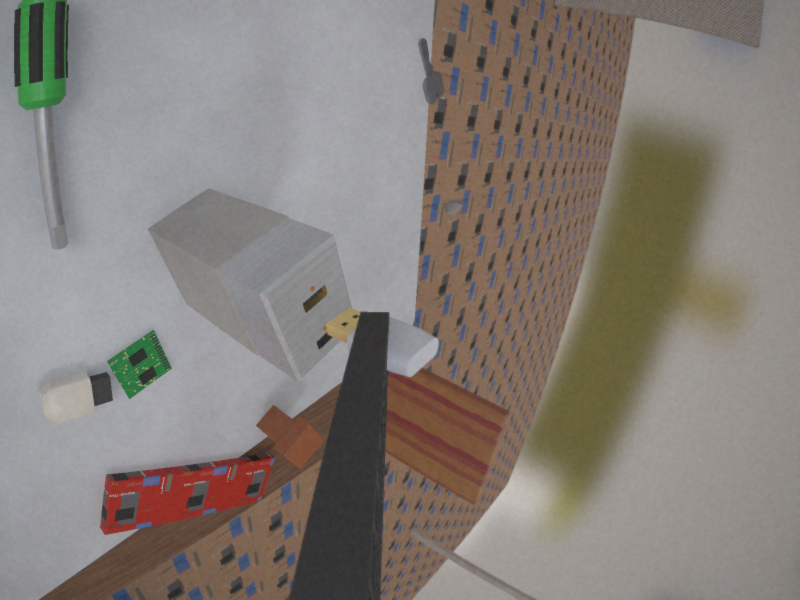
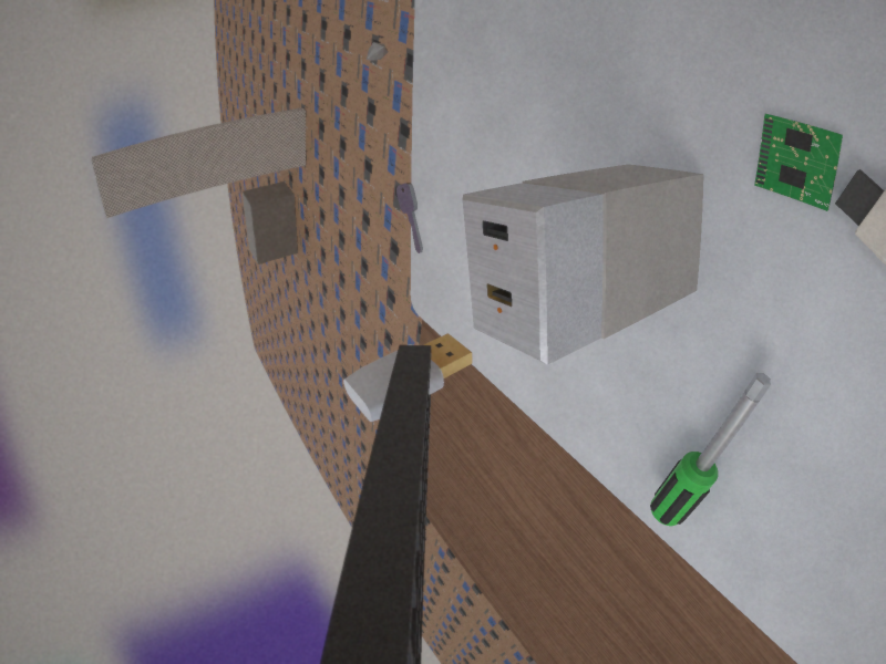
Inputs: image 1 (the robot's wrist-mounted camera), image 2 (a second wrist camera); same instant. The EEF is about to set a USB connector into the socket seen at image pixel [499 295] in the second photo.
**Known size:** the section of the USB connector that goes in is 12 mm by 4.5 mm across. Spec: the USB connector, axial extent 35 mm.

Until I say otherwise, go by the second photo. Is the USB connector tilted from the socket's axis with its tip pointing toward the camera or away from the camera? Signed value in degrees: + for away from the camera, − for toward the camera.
-3
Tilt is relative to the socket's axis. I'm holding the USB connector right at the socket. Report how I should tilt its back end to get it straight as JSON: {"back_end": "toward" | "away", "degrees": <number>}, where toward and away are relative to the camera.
{"back_end": "toward", "degrees": 3}
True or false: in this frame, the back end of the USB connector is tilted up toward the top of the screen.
False
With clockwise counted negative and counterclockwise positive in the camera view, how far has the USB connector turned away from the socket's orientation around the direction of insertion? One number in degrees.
-11°
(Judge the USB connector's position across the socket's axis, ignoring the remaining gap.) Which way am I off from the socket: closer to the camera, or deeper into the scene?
Closer to the camera.
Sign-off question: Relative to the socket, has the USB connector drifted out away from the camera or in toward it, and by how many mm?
In toward the camera, 3.8 mm
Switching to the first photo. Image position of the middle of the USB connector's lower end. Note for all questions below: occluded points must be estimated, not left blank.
(338, 320)
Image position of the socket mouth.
(315, 298)
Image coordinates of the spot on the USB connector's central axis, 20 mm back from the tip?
(383, 340)
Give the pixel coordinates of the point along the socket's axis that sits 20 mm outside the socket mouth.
(353, 318)
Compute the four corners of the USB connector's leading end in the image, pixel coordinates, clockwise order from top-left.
(325, 323), (350, 307), (351, 318), (327, 334)
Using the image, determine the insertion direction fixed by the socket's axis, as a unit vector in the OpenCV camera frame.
[-0.79, -0.36, 0.49]
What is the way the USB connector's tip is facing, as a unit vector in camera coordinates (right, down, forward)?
[-0.78, -0.29, 0.55]
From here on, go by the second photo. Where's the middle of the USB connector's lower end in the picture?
(460, 347)
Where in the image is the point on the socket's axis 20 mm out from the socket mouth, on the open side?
(449, 312)
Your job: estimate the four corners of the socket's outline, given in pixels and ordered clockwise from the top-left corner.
(486, 283), (511, 292), (512, 307), (487, 297)
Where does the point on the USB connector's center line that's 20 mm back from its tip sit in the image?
(403, 376)
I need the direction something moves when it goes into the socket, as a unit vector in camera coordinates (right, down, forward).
[0.82, -0.32, 0.47]
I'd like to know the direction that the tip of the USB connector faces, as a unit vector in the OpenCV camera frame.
[0.81, -0.40, 0.42]
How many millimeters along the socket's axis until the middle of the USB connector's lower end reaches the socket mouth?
22.9 mm
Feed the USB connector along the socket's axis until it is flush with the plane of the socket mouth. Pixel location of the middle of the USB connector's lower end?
(517, 324)
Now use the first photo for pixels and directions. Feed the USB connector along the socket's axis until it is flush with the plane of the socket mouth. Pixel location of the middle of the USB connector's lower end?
(294, 297)
